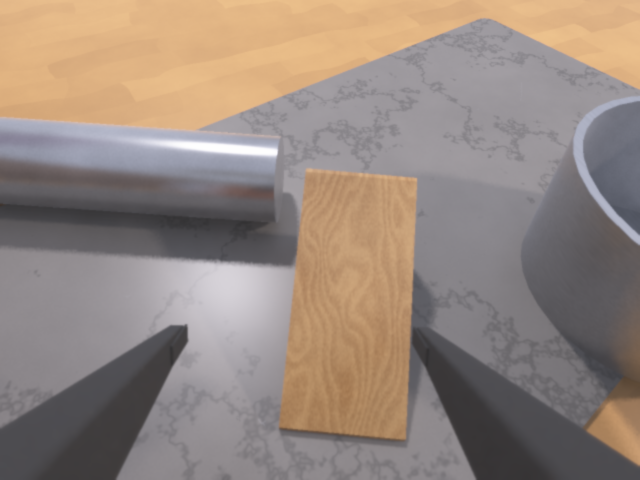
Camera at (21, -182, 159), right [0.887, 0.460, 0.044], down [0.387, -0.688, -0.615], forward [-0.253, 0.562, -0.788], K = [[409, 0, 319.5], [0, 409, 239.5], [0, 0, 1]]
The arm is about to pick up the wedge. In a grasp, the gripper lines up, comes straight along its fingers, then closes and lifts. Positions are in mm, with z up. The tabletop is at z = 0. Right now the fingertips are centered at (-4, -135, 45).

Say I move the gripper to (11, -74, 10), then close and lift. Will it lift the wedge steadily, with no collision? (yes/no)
no

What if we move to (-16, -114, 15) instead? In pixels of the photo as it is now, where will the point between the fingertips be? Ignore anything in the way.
(299, 309)

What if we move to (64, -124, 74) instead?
(599, 372)

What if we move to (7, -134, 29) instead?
(331, 368)

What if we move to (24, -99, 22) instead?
(411, 314)

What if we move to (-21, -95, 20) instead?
(310, 263)

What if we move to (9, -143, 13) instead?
(323, 410)

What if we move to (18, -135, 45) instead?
(367, 367)
